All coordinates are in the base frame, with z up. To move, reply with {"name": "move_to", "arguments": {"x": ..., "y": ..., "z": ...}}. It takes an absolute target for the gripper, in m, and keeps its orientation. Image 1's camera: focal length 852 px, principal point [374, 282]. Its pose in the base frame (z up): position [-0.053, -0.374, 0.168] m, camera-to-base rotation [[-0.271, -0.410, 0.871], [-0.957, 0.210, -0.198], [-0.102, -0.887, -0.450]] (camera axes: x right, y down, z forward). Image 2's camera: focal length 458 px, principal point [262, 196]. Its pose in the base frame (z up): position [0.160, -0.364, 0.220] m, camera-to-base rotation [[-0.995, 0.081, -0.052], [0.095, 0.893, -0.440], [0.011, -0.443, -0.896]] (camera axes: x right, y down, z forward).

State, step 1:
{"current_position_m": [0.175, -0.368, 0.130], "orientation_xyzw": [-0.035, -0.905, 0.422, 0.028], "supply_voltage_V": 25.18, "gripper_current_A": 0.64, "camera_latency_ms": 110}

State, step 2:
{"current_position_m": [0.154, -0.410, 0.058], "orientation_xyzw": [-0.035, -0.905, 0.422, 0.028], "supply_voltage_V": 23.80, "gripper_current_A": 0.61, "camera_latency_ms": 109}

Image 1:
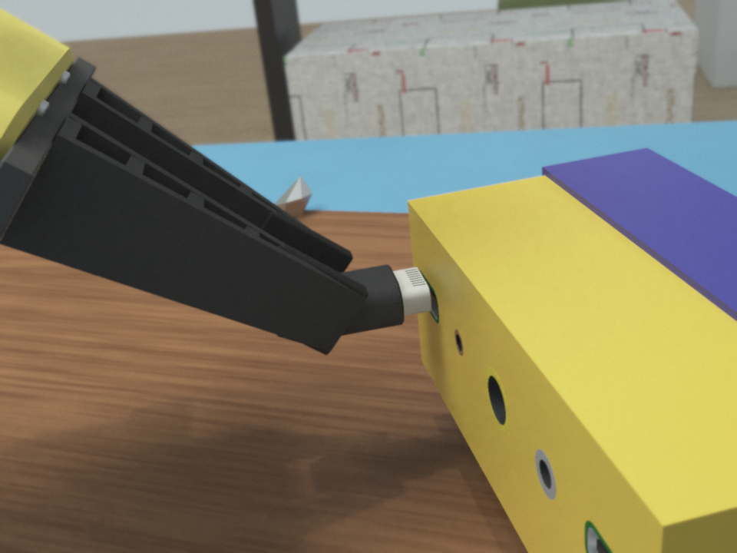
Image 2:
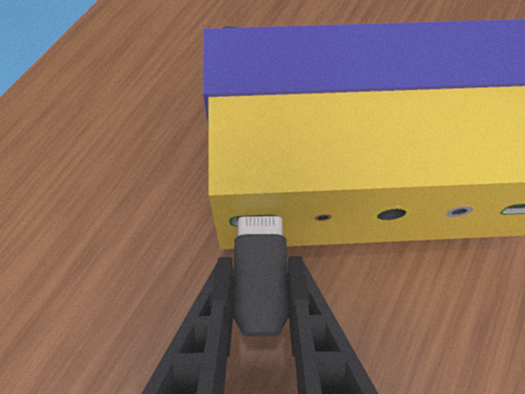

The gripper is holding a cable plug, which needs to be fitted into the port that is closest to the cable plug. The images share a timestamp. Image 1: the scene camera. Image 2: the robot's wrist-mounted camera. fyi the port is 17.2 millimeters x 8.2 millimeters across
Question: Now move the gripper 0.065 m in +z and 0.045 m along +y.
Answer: {"name": "move_to", "arguments": {"x": 0.154, "y": -0.365, "z": 0.123}}
